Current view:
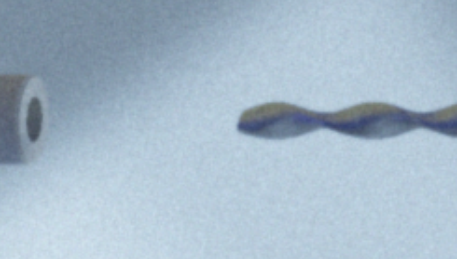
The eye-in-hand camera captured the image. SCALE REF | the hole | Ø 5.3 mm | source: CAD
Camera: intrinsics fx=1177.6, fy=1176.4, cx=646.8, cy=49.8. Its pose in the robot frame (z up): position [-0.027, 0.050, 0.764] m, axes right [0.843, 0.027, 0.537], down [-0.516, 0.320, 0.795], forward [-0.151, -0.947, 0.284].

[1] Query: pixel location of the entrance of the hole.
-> (34, 119)
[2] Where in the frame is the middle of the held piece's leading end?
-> (242, 120)
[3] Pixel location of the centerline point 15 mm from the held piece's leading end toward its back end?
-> (364, 120)
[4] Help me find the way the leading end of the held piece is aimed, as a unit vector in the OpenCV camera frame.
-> [-1.00, 0.00, 0.00]
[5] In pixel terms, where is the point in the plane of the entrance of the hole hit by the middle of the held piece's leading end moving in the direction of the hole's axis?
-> (56, 120)
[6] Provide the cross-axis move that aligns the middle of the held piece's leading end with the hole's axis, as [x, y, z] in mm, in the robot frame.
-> [2.4, 6.8, -1.9]
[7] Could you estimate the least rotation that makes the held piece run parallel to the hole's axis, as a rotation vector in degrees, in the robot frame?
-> [5, -4, -7]
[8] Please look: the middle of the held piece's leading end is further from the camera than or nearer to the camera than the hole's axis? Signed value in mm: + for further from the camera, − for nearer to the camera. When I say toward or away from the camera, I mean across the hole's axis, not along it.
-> 7.5
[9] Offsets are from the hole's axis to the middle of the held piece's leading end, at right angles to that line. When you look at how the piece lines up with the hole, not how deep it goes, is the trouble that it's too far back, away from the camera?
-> Yes
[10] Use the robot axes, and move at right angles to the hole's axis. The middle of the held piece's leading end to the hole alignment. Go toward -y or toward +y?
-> +y
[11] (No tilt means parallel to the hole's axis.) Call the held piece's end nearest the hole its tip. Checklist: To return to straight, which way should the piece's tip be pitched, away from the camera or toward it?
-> The tip should be pitched 9° toward the camera.
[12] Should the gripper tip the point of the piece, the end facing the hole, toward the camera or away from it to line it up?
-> Toward the camera
